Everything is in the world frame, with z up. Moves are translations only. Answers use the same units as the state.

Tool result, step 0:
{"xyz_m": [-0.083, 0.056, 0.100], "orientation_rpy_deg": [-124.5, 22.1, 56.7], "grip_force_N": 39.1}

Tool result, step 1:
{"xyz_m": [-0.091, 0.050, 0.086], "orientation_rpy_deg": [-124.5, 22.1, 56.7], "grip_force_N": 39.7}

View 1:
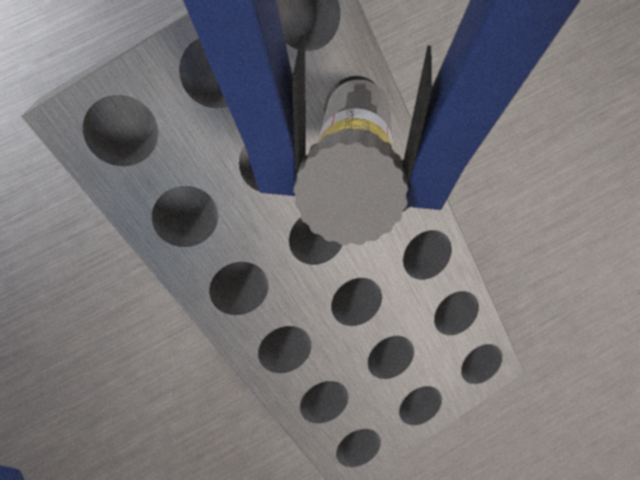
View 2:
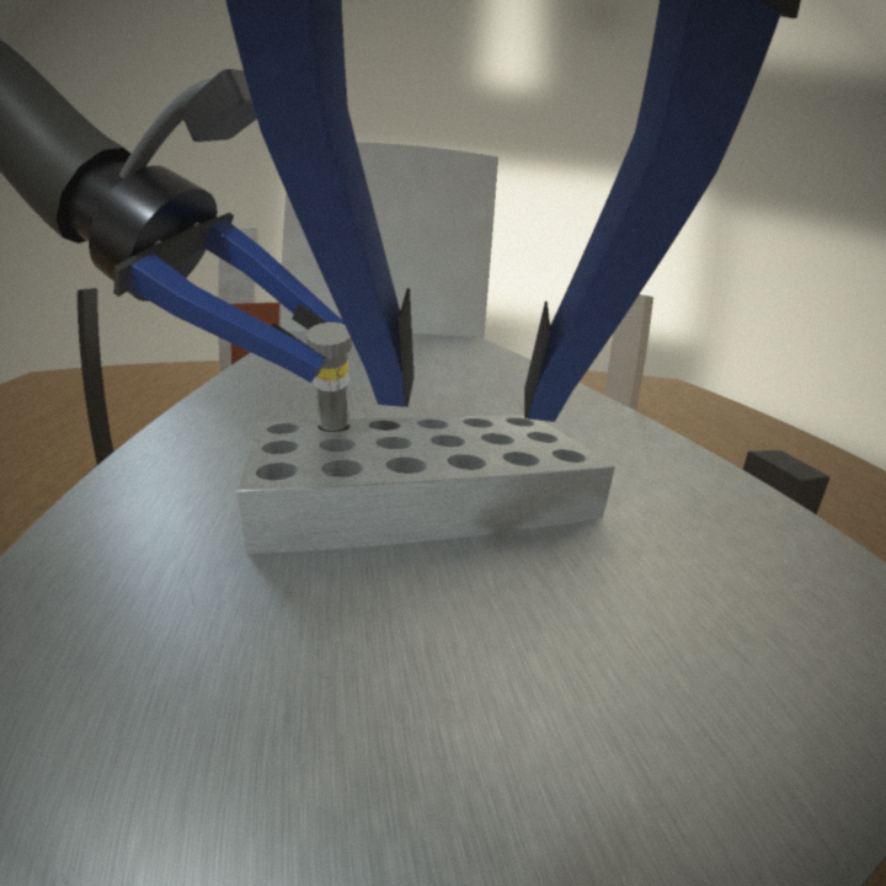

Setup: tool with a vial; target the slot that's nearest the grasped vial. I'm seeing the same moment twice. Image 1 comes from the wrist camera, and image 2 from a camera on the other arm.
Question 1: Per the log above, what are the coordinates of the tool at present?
[-0.091, 0.050, 0.086]
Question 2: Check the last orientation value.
[-124.5, 22.1, 56.7]
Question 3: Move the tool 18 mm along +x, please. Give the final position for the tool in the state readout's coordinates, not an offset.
[-0.073, 0.050, 0.086]
